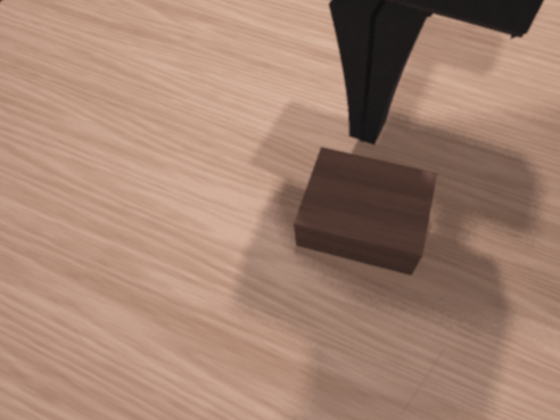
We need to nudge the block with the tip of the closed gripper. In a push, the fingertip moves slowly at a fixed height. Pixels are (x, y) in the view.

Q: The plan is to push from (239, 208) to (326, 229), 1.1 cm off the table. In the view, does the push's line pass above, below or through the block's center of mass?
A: Below it

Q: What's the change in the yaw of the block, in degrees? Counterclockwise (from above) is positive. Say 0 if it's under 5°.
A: 11
